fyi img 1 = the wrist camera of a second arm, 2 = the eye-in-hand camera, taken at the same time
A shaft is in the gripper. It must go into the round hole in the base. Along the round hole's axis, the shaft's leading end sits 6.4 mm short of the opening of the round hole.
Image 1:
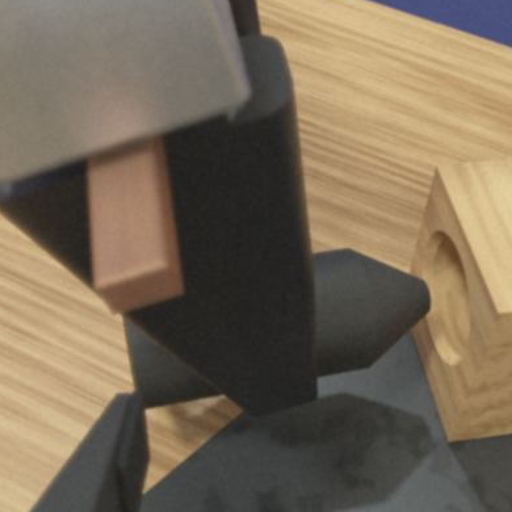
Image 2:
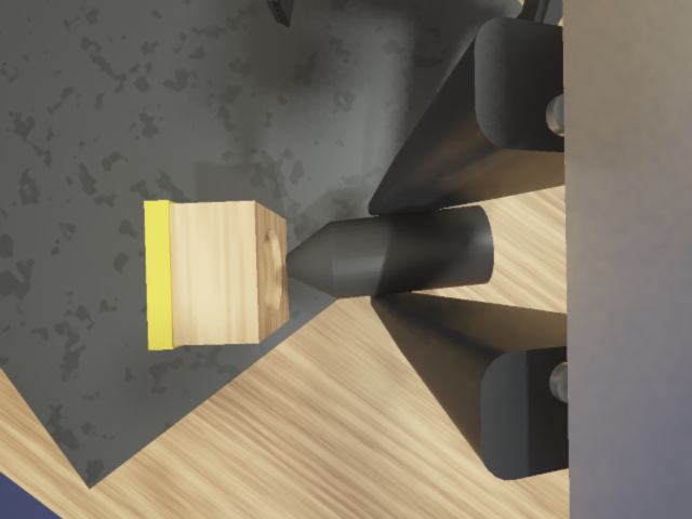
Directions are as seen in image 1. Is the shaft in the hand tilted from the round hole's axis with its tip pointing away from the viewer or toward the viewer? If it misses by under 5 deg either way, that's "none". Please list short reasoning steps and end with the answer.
If it were straight, the shaft would be seen about 72° from end-on
It's seen about 69° from end-on
Its rear end leans 72 - 69 = 3° toward the viewer, so its tip points away from the viewer
=> none
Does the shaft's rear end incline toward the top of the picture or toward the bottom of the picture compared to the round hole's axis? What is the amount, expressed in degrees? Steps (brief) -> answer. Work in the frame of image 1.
Tip at (424, 296)
50 mm back along its center line: (208, 333)
If it were straight, that would be at (205, 320)
The difference has a component of 13.5 px toward the bottom of the picture
At about 4.61 px/mm, that's 13.5 / 4.61 = 2.9 mm
Its rear end leans asin(2.9 / 50) = 3° that way, so its tip points toward the top of the picture
=> down, 3 deg
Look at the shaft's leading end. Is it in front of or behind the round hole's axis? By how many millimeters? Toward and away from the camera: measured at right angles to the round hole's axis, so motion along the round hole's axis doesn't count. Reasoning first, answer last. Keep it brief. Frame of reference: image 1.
Image 1: tip at (424, 296), round hole at (444, 297)
Image 2: tip at (288, 265), round hole at (272, 271)
Let g be the gap along the axis, d the offset away from image 1's camera, and s the offset downward in image 1
s ≈ -0.8 mm
In image 1 it looks 4.5 mm out along the axis: 0.94 g + 0.33 d = 4.5
In image 2 it looks -2.1 mm across the axis (down is positive): 0.6 d - 0.8 s = -2.1
Solving: g = 6.4 mm, d = -4.6 mm
=> in front, 4.6 mm
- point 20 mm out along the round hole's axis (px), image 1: (362, 306)
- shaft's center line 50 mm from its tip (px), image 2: (430, 250)
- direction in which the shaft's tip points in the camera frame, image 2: [-0.99, 0.11, 0.04]
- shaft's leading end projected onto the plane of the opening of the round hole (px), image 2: (270, 265)
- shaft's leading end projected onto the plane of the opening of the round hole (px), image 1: (450, 293)
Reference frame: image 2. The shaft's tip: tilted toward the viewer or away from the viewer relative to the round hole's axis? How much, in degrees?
0 deg
